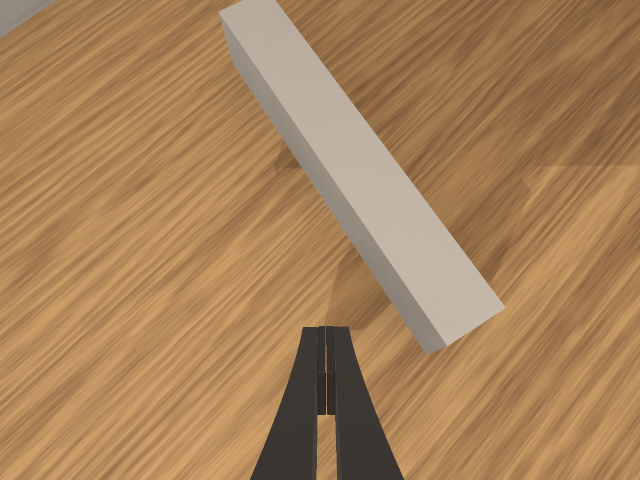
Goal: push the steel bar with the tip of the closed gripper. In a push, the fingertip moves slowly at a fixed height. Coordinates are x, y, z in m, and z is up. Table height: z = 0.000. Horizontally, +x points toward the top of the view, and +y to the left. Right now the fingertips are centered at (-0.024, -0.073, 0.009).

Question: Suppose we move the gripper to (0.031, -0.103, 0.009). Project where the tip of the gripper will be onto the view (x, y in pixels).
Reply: (416, 174)

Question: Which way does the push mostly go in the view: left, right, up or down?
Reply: up

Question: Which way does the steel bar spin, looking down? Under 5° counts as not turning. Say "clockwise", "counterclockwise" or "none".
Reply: counterclockwise
